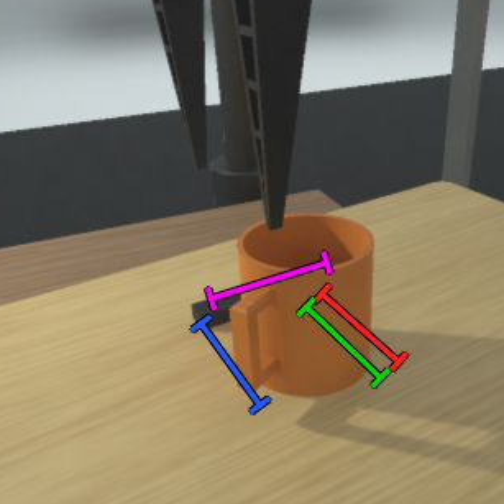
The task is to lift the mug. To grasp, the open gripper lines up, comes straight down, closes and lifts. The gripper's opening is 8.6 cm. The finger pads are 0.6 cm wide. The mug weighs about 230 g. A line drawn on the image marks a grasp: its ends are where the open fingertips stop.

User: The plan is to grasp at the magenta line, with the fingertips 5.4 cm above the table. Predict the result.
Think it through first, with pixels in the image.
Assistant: Open fingertips: (211, 298) and (326, 262)
Way in: a finger hits the mug at (333, 217).
Answer: A finger hits the mug on the way in.
